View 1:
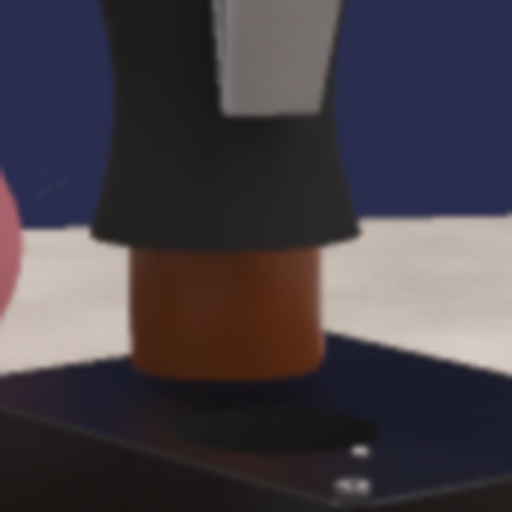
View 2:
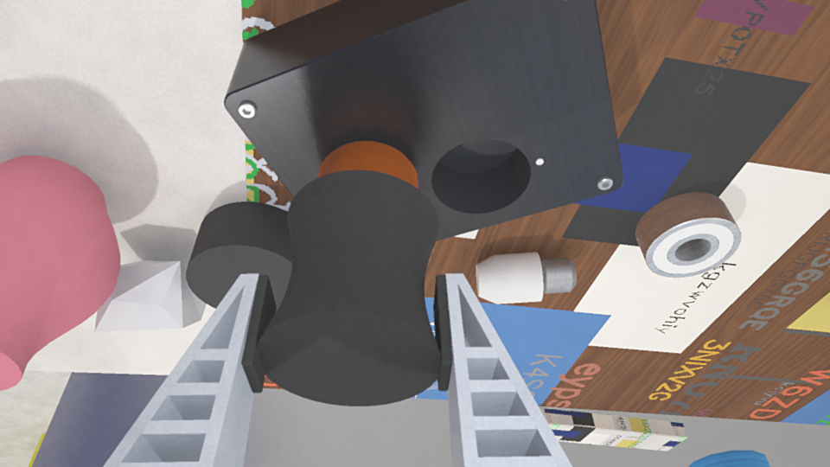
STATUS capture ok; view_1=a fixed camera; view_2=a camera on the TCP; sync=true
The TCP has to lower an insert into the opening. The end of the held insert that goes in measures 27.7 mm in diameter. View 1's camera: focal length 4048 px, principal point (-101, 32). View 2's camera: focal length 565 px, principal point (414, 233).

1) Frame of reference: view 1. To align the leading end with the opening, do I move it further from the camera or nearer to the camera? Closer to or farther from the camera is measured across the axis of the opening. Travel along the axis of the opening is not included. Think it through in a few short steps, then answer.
View 1: leading end at (226, 365), opening at (276, 430)
View 2: leading end at (368, 178), opening at (480, 178)
Let g be the gap along the axis, d the offset away from view 1's camera, and s the offset to the right in view 1
s ≈ -7.0 mm
In view 1 it looks 9.2 mm out along the axis: 0.98 g + 0.22 d = 9.2
In view 2 it looks -30.8 mm across the axis (right is positive): -0.87 d + 0.5 s = -30.8
Solving: g = 2.3 mm, d = 31.4 mm
Final answer: Nearer
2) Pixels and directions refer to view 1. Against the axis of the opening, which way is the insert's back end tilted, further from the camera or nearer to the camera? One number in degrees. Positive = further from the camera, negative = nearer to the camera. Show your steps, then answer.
If it were straight, the insert would be seen about 78° from end-on
It's seen about 81° from end-on
Its back end leans 81 - 78 = 3° further from the camera, so its leading end points nearer to the camera
Final answer: 3
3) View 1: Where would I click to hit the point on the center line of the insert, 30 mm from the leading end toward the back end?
(224, 157)
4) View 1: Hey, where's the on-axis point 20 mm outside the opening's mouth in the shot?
(276, 285)
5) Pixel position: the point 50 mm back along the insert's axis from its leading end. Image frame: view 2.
(353, 329)
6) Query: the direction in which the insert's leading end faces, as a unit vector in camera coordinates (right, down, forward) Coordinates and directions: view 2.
[0.01, -0.73, 0.68]
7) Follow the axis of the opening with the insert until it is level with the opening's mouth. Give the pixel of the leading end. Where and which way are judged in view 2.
(369, 172)
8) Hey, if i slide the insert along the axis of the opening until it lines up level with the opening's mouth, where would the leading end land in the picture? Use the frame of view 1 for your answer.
(226, 382)
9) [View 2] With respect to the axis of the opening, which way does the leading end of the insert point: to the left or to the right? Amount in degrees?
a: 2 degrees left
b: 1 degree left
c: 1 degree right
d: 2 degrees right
d
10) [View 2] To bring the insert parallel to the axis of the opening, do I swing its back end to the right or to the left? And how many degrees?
Right, 2 degrees
